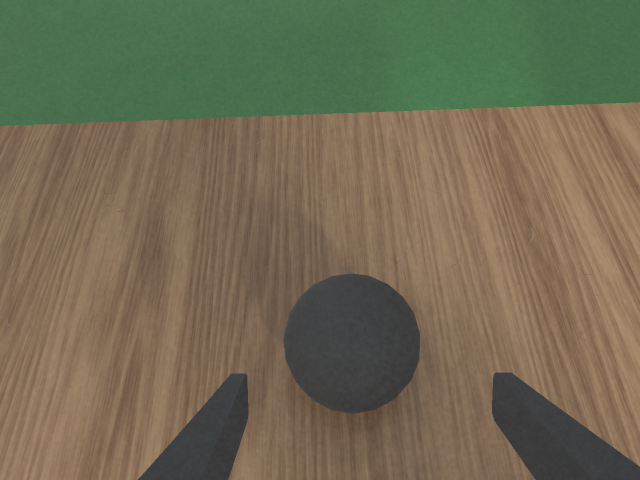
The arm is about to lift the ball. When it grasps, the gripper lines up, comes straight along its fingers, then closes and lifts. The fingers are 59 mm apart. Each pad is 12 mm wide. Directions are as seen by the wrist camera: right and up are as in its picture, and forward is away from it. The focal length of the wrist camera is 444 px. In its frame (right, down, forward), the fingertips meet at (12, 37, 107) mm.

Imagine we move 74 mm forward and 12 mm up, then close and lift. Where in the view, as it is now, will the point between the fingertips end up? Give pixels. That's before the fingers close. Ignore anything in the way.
(350, 301)

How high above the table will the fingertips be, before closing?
77 mm

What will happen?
The fingers miss it, and close on air.

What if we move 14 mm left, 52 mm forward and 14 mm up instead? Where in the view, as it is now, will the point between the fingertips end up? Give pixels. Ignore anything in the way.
(314, 303)

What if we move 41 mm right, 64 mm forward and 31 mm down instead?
(457, 415)
